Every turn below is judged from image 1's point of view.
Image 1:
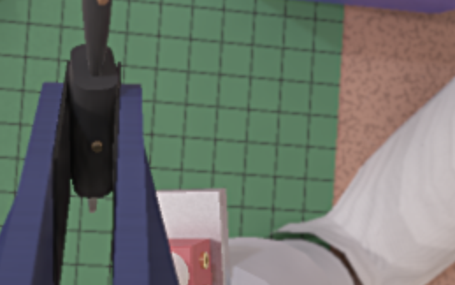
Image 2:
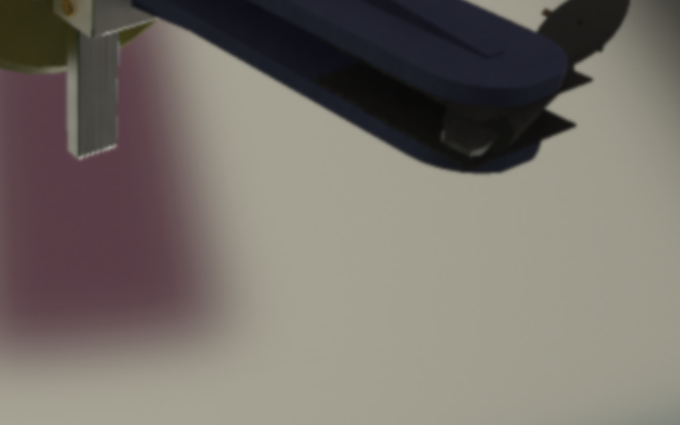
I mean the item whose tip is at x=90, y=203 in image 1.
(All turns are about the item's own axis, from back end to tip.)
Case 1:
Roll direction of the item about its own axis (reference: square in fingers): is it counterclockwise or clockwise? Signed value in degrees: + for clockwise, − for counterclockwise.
-9.6
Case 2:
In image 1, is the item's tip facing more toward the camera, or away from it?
Away
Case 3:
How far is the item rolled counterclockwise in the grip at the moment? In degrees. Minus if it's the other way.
9.6
